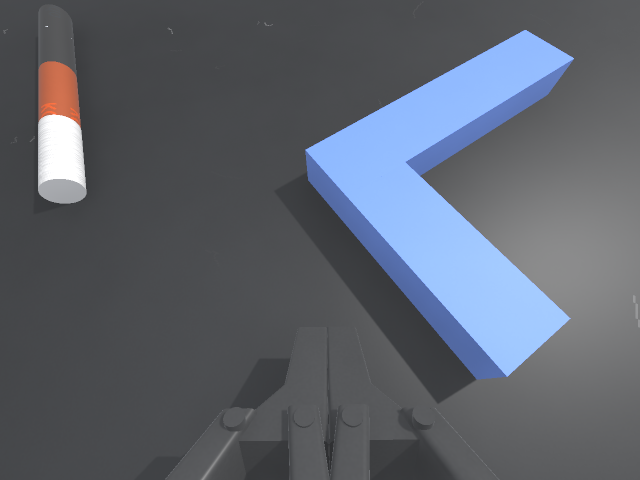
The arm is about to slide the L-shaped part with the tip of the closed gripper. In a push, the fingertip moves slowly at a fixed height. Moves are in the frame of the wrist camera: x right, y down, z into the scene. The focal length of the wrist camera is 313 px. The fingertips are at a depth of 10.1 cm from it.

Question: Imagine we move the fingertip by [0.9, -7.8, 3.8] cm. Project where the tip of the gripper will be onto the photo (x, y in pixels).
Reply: [344, 146]

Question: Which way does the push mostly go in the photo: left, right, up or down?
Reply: up

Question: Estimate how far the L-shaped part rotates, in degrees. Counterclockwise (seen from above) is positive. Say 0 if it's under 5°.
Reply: -11
